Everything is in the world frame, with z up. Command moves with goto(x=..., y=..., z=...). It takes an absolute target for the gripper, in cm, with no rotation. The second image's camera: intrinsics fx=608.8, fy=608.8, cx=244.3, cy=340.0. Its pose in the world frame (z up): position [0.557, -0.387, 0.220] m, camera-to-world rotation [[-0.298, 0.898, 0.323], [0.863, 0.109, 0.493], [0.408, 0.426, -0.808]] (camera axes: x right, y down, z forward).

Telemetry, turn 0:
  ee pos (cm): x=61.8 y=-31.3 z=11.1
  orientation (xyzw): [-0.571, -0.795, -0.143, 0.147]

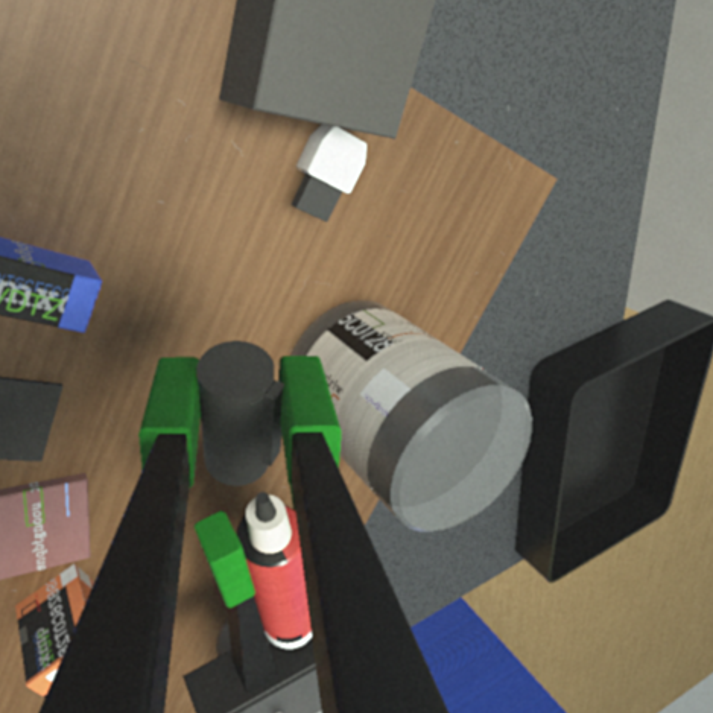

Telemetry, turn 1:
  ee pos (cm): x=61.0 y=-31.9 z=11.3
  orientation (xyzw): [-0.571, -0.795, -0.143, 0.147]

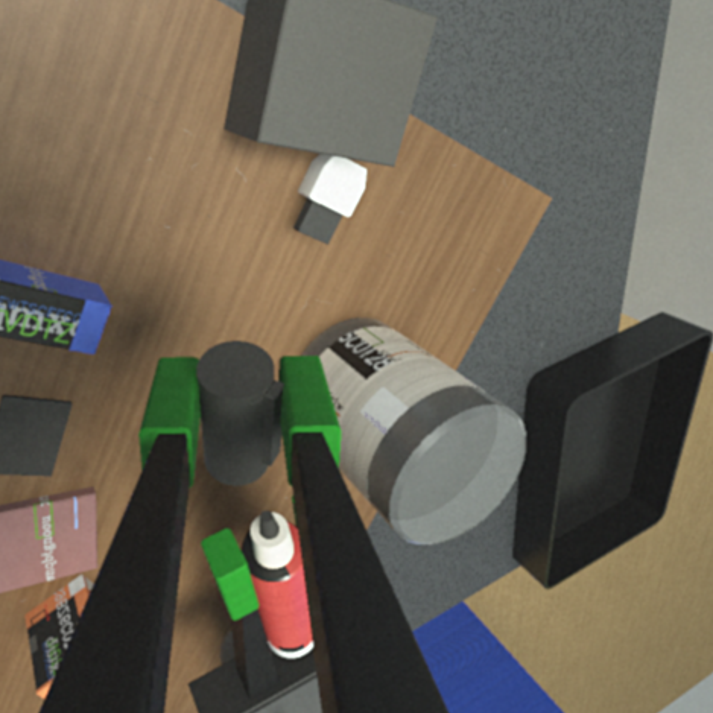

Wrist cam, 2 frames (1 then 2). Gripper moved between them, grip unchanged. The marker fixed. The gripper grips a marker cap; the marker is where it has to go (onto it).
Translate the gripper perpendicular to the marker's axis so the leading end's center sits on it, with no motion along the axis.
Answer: goto(x=60.8, y=-31.6, z=11.5)
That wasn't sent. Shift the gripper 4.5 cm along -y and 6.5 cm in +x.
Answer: goto(x=67.5, y=-36.4, z=11.3)
